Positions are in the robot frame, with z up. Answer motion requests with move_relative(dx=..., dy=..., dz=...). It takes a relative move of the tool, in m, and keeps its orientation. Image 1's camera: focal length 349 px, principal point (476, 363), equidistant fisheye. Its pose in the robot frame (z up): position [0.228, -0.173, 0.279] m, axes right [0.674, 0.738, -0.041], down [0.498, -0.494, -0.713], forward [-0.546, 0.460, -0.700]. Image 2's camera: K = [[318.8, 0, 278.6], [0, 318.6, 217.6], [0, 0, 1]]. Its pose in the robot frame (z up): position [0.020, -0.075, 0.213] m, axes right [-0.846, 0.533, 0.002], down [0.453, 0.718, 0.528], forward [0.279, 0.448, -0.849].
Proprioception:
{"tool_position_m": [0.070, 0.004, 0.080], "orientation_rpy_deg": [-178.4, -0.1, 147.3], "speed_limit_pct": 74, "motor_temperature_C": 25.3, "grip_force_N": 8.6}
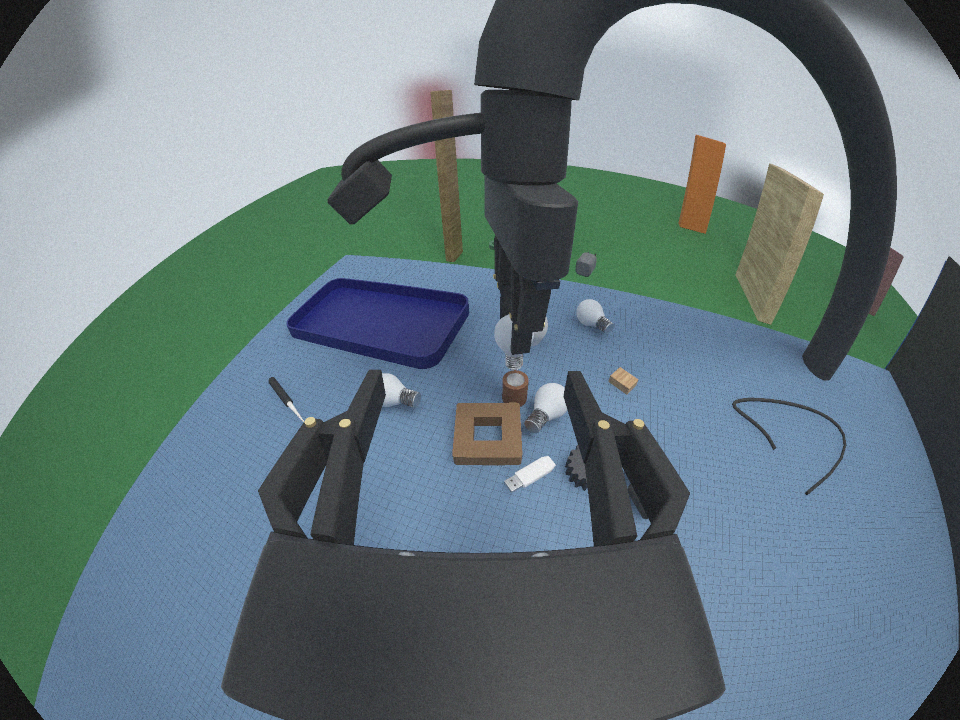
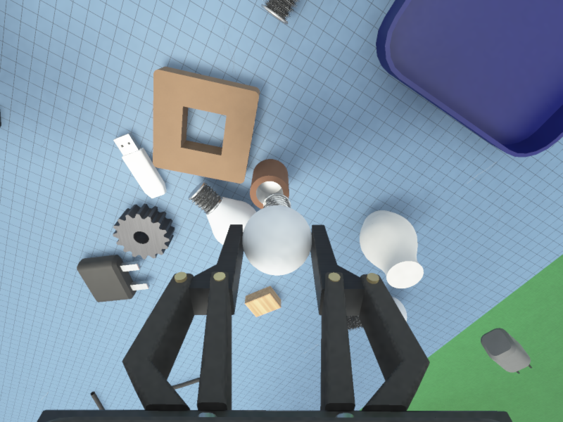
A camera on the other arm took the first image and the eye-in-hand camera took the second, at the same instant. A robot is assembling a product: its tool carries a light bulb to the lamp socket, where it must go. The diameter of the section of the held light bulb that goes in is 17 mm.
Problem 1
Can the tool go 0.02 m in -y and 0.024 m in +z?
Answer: move_relative(dx=0.000, dy=-0.020, dz=0.024)
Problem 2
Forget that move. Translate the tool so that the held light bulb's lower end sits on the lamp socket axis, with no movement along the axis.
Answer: move_relative(dx=0.005, dy=-0.002, dz=0.000)
